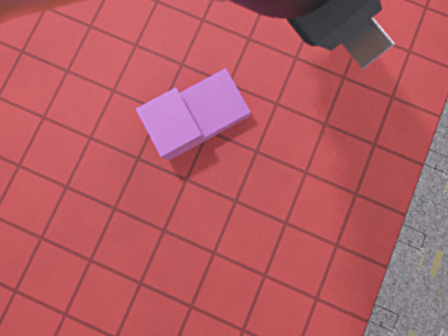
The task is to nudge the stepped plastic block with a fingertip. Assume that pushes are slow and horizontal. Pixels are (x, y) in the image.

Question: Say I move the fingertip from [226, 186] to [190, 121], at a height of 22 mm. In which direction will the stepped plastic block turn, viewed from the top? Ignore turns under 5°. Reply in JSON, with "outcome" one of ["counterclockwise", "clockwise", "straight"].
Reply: {"outcome": "straight"}
